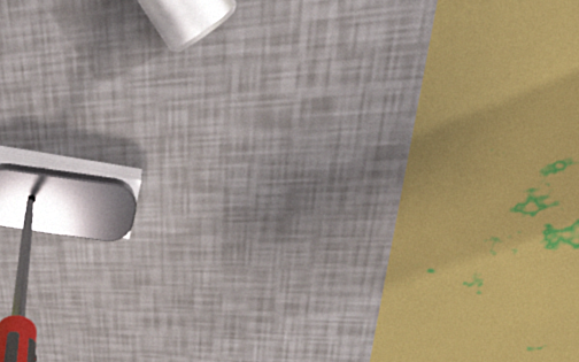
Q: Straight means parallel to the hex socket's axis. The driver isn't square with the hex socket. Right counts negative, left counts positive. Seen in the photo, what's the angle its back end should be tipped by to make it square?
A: 6°

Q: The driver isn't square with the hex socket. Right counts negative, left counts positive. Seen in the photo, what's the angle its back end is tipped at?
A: -6°

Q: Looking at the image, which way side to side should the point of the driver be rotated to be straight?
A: Right

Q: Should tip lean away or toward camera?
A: away
